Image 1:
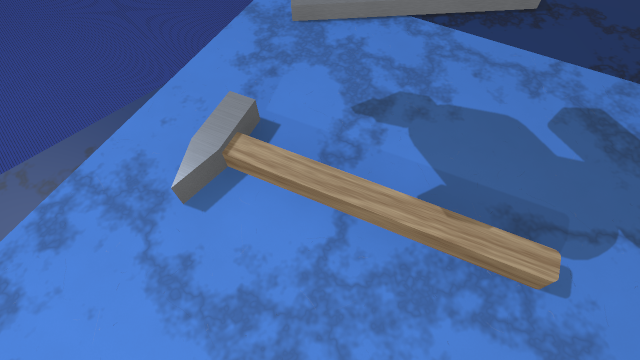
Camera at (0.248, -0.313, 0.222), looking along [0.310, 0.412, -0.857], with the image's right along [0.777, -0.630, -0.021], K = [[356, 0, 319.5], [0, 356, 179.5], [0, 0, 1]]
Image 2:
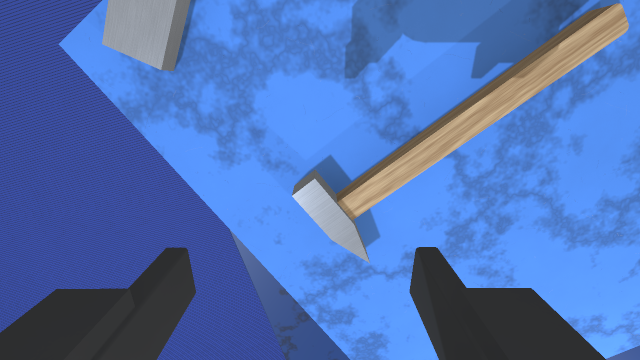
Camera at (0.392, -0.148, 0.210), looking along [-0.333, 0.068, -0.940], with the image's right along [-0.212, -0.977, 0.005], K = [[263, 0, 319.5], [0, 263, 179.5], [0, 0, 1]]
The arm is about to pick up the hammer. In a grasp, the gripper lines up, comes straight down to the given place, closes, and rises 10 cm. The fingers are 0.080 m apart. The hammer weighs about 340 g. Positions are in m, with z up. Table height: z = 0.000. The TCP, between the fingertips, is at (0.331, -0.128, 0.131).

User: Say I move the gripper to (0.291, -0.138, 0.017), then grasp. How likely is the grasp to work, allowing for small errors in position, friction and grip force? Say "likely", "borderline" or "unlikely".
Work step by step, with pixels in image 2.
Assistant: Open fingertips: (283, 214) and (381, 214)
Their height above the table: 0.017 m
Way in: clear.
The fingers overlap it by 0.006 m from their tips.
Width at the pads: 0.042 m
Once gripped, the pads press on it head-on.
Weight: about 340 g
Center of mass: (348, 201), 0.018 m horizontally from the middle of where it's gripped
The pads can hold that.
Answer: likely

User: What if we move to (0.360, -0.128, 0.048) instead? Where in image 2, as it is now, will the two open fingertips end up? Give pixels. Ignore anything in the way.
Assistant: (235, 144) and (363, 144)

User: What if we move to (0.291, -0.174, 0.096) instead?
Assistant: (332, 271) and (482, 270)

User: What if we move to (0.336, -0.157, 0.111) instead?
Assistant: (273, 216) and (461, 216)
